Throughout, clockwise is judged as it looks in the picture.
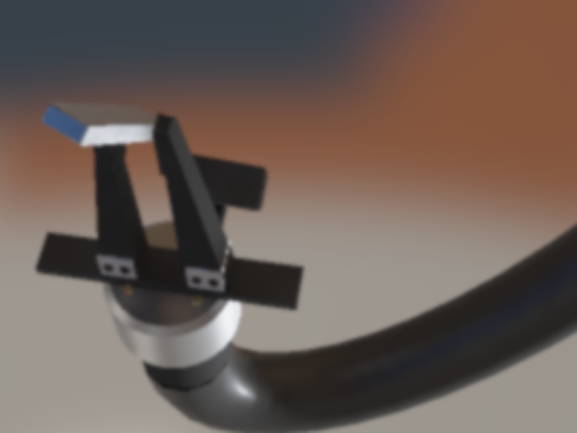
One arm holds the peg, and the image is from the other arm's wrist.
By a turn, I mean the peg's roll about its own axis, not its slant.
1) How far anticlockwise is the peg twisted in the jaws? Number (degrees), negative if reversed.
-23
